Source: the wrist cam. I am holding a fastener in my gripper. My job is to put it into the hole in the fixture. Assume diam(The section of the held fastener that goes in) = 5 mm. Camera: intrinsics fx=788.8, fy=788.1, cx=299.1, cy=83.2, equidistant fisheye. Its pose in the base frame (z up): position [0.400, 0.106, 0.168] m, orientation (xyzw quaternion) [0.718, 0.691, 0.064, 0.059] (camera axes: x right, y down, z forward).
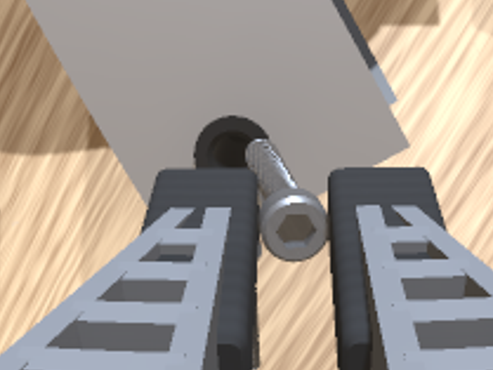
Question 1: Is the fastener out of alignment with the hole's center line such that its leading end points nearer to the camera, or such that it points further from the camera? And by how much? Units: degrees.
further, 2°
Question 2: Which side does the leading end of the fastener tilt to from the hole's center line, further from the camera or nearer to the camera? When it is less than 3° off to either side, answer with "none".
none
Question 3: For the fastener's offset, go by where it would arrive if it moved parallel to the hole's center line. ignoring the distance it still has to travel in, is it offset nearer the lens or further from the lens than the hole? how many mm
nearer the lens, 2 mm
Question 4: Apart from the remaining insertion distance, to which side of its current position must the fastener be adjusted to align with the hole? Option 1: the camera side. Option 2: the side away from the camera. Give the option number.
2
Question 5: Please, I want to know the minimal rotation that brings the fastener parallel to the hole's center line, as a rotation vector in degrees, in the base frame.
[9, 0, 0]
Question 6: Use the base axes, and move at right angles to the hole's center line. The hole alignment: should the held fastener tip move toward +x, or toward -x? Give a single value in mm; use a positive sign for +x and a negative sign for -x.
1
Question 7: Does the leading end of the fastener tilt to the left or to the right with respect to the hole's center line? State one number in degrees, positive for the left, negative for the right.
9
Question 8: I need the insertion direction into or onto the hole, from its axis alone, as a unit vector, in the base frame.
[0.00, 0.00, -1.00]
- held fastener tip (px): [261, 154]
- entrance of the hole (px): [233, 156]
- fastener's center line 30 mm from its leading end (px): [292, 222]
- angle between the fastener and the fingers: 16°
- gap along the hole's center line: 3 mm
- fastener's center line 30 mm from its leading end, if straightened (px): [251, 224]
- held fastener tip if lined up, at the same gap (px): [231, 161]
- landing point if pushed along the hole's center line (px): [262, 149]
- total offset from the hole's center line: 5 mm
